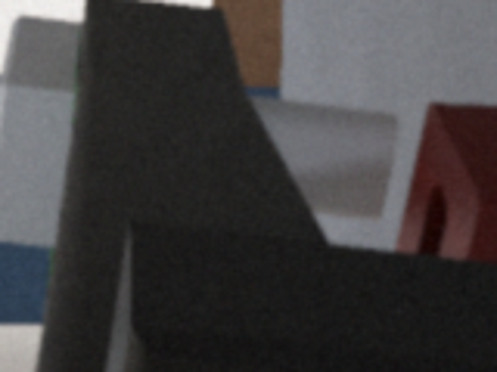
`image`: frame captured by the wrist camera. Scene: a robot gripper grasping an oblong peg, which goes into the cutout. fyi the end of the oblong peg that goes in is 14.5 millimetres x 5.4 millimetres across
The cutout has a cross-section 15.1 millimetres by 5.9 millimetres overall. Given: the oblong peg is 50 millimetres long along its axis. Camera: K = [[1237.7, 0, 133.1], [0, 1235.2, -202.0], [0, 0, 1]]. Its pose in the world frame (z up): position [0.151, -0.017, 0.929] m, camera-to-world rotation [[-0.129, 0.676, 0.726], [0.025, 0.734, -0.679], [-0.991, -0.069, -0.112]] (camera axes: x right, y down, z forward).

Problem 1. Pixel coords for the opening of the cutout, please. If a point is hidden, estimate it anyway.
(430, 241)
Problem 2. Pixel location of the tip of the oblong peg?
(385, 167)
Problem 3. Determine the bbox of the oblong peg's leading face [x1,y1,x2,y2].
[373, 113, 398, 220]
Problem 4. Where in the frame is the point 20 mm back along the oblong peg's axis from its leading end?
(229, 148)
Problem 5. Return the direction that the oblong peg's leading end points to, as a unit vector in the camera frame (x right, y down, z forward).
[0.99, 0.13, 0.04]
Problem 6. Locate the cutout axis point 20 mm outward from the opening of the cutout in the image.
(264, 236)
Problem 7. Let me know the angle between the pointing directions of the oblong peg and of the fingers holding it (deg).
90
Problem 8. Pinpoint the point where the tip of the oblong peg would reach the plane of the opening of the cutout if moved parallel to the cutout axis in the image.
(401, 167)
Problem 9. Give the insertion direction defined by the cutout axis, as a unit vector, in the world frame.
[0.00, 0.00, -1.00]
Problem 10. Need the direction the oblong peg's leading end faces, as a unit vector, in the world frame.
[-0.01, 0.09, -1.00]
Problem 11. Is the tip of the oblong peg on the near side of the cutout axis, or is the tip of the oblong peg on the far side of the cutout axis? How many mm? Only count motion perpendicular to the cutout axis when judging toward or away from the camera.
9 mm to the far side
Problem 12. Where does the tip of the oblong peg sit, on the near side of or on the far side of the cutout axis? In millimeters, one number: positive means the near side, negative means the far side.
-9
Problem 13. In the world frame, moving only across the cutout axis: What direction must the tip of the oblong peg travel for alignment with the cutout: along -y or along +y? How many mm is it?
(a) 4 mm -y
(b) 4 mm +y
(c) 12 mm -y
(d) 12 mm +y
d
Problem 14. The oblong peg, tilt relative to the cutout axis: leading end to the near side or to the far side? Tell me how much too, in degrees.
3 degrees to the near side
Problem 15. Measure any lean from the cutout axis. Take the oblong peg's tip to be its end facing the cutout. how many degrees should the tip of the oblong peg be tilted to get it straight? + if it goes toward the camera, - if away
-3°
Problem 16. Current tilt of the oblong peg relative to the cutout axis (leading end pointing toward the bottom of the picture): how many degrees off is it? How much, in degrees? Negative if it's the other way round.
5
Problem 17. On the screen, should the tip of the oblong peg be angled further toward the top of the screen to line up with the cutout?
Yes
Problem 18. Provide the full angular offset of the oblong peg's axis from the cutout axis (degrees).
5
